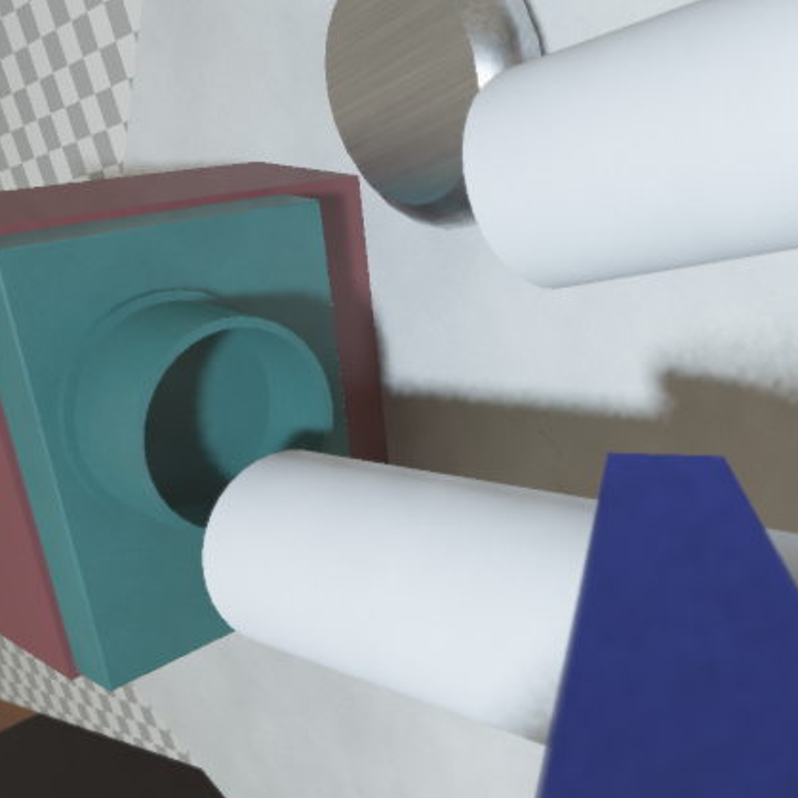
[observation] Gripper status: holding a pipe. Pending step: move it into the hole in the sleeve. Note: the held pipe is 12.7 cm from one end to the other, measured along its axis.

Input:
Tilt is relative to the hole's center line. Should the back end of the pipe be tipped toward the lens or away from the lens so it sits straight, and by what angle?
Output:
Away from the lens, 6°
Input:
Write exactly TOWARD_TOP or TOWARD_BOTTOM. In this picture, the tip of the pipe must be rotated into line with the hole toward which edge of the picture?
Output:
TOWARD_TOP
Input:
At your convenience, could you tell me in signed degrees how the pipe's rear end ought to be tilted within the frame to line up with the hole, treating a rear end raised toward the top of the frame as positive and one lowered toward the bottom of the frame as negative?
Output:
-6°
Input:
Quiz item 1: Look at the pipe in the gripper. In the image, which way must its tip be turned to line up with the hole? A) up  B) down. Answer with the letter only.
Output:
A
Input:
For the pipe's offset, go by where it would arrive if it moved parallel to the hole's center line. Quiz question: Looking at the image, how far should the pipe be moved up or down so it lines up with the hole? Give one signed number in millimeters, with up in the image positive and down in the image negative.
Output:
+17 mm
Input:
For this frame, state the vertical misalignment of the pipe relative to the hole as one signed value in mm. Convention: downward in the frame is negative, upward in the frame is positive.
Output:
-17 mm
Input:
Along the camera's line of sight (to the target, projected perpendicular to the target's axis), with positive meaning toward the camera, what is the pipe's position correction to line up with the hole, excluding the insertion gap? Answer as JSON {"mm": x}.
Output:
{"mm": 14}
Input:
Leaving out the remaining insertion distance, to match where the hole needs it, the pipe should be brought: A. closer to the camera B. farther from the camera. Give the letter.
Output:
A
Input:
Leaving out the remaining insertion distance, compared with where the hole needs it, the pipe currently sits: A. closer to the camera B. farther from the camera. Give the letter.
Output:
B
